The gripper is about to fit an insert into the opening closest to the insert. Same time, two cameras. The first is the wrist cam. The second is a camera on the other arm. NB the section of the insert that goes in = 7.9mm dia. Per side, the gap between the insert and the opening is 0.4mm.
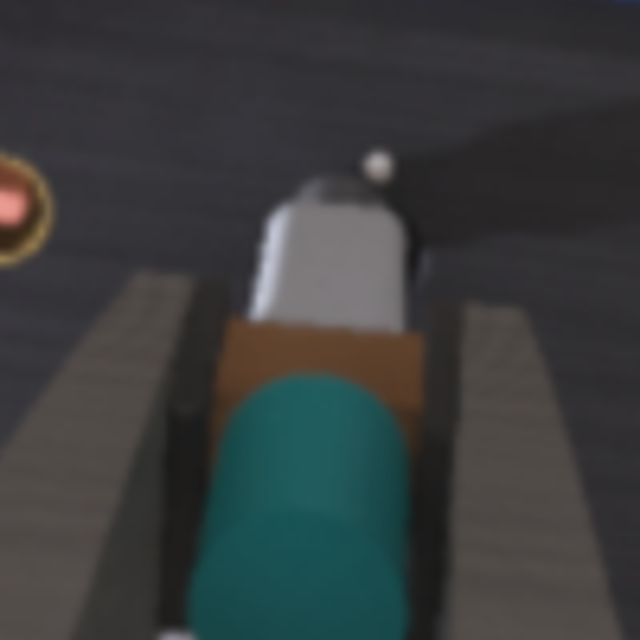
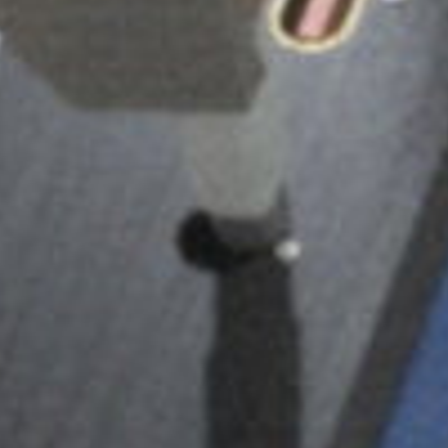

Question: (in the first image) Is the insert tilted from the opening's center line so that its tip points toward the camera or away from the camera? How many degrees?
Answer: 0.0 degrees
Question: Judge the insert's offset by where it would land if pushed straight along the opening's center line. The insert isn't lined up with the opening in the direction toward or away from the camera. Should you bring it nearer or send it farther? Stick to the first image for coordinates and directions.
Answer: Farther
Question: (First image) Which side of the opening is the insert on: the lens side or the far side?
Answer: the lens side
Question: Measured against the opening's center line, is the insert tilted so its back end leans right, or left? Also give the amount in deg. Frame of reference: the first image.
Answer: Right, 0.9 degrees
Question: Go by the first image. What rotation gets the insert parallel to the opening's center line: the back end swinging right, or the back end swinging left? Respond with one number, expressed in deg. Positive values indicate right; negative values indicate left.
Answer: -0.9
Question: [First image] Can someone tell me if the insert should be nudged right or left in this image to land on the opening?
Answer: It should be nudged right.
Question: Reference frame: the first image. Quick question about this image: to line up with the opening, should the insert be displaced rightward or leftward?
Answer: It should be displaced rightward.
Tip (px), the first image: (339, 221)
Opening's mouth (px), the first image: (368, 257)
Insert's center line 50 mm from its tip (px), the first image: (309, 500)
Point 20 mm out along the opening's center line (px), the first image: (357, 353)
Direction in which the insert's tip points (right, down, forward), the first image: [0.04, -0.14, 0.99]
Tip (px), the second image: (252, 220)
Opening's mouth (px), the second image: (219, 237)
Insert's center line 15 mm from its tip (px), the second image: (235, 133)
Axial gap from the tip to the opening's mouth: 0.5 mm
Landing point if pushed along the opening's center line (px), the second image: (253, 222)
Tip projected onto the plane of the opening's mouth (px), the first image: (339, 219)
